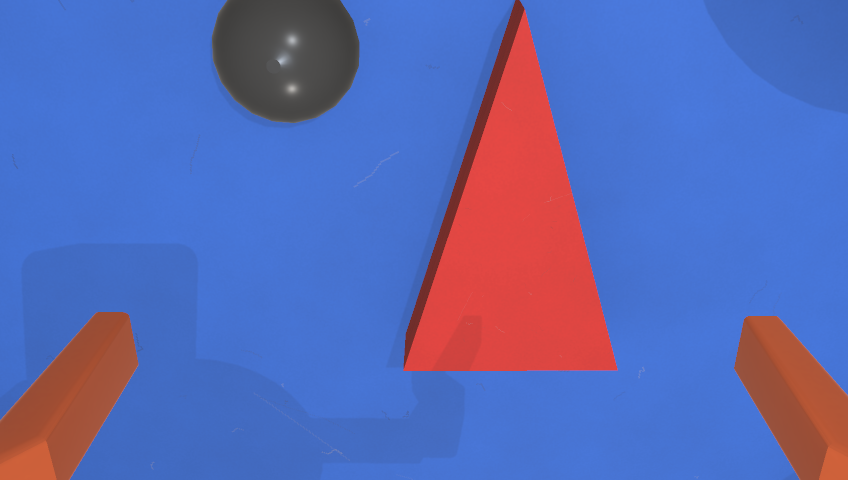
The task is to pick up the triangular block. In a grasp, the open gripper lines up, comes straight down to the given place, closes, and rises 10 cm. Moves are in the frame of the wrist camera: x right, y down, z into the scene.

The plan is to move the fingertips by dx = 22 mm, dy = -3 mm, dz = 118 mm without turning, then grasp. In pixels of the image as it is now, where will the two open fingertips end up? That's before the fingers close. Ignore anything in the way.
[359, 279] and [651, 281]

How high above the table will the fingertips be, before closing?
26 mm

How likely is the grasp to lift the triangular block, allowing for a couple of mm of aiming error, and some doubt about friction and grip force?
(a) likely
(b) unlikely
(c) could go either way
b

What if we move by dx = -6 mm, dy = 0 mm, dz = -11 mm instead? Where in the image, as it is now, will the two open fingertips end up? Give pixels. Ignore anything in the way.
[54, 351] and [722, 355]

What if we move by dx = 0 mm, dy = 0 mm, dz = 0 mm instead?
[135, 340] and [740, 344]

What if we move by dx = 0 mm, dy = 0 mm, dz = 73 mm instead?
[249, 300] and [612, 302]

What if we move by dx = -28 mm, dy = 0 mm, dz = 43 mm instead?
[68, 312] and [502, 315]

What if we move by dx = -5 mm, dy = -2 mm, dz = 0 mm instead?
[96, 329] and [700, 332]

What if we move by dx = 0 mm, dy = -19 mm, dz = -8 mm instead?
[110, 204] and [765, 206]
